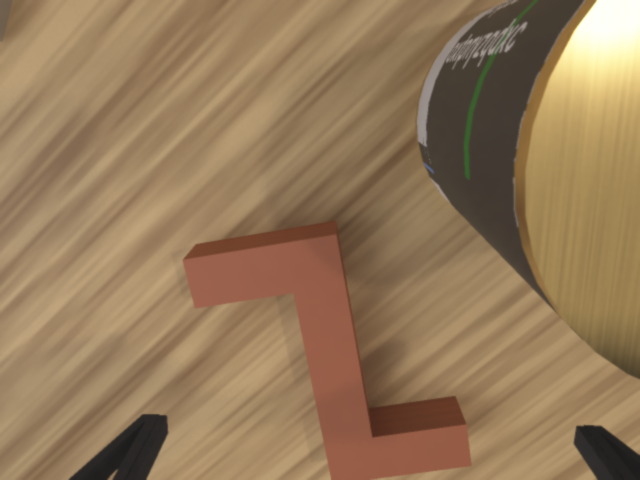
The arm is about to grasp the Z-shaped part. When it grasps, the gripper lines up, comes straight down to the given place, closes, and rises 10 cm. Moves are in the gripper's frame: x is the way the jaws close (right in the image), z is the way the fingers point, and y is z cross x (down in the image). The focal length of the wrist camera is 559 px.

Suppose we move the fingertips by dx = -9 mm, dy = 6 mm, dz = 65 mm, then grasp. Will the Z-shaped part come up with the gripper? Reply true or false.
true

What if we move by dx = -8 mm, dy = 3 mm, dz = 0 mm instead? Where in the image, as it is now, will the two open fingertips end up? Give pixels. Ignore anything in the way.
[133, 434] and [535, 445]

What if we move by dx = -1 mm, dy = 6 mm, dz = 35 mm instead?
[198, 372] and [516, 379]

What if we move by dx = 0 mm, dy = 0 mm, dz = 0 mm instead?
[168, 422] and [574, 432]
